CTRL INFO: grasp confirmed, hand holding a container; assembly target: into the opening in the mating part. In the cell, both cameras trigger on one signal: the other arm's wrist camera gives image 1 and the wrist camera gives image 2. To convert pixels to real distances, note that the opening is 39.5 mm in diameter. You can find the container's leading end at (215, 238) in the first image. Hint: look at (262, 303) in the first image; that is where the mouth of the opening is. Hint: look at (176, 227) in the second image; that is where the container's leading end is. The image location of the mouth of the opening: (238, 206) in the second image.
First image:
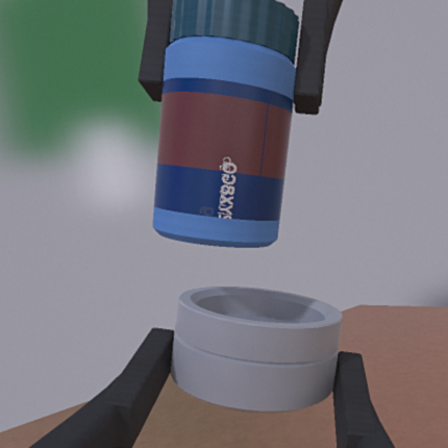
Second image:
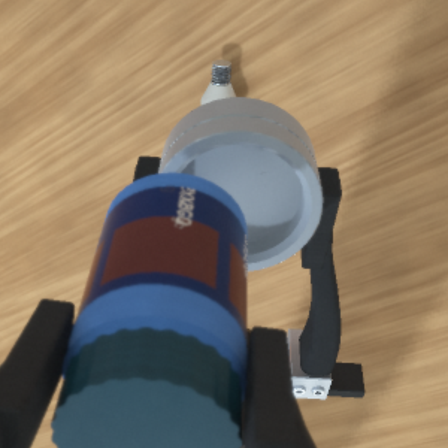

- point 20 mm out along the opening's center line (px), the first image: (270, 238)
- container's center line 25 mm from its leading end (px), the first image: (223, 156)
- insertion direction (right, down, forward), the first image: [-0.13, 0.99, 0.11]
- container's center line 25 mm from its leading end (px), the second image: (167, 291)
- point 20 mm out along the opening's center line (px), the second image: (238, 247)
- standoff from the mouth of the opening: 17.7 mm
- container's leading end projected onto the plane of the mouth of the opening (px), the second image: (181, 192)
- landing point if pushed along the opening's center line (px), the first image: (209, 294)

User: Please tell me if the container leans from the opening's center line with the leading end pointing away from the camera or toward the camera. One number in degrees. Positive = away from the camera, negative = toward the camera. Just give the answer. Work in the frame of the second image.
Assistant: -2

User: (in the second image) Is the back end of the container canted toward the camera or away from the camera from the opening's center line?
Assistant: away

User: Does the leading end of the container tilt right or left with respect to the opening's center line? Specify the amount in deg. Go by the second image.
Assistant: 0°

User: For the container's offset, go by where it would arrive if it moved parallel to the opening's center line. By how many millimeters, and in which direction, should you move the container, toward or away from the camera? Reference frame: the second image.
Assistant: 3.7 mm away from the camera

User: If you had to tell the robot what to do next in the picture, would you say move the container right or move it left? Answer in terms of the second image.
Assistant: I'd say move it right.
